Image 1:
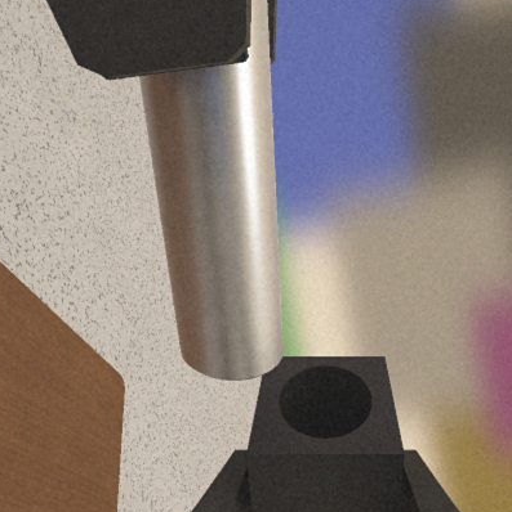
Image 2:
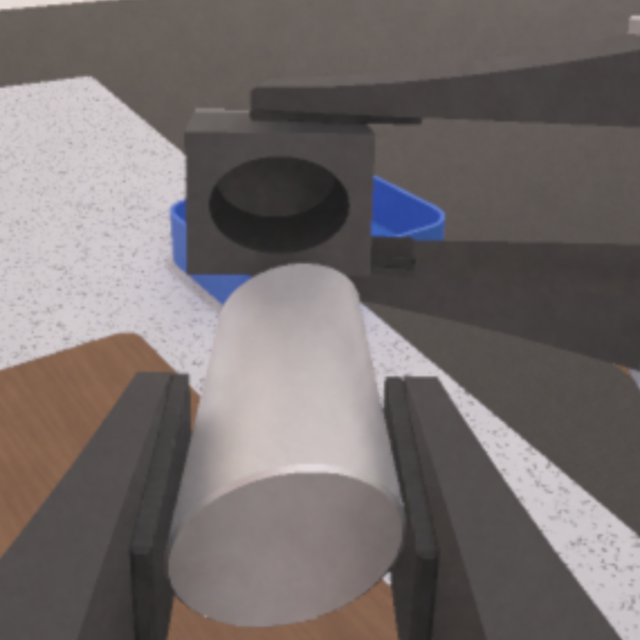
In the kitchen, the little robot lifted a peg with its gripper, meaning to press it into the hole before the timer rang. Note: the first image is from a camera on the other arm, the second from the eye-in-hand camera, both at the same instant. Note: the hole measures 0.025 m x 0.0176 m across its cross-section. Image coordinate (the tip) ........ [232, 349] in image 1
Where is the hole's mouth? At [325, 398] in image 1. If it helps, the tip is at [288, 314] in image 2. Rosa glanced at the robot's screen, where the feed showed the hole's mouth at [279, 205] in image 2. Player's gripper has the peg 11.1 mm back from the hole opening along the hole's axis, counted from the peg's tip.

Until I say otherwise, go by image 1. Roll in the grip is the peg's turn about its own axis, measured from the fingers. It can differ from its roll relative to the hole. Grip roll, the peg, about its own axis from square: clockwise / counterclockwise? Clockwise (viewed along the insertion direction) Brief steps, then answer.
Across its tip, its midline runs from [185, 357] to [276, 342]
Square in the fingers, that would run from [186, 349] to [277, 349]
So it's rolled about 21° counterclockwise
Answer: Counterclockwise
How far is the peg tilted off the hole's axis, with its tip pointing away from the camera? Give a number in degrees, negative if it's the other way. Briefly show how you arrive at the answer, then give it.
If it were straight, the peg would be seen about 63° from end-on
It's seen about 65° from end-on
Its rear end leans 65 - 63 = 2° farther from the camera, so its tip points closer to the camera
Answer: -2
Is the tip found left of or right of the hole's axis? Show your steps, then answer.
Tip at [232, 349], hole at [325, 398]
Gap along the axis ≈ 11.1 mm
Pushed straight in, it lands at [237, 402]
Its miss has a component of 88.0 px left
Scale that way ≈ 5.33 px/mm
Offset = 88.0 / 5.33 = 16.5 mm
Answer: Left
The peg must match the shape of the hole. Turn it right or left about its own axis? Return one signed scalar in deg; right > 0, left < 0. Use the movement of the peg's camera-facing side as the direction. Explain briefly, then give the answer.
Across its tip, its midline runs from [185, 357] to [276, 342]
Matched to the hole, that would run from [186, 349] to [277, 349]
So it's rolled about 21° right
Answer: -21
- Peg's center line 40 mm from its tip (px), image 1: [206, 90]
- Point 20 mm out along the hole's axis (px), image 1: [325, 299]
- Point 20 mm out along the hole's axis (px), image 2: [283, 233]
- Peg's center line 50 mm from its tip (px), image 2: [285, 458]
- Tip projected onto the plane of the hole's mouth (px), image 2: [285, 294]
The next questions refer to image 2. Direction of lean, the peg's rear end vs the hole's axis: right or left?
Left
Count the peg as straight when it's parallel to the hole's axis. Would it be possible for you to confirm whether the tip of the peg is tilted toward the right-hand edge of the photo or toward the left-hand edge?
It is tilted toward the right-hand edge.
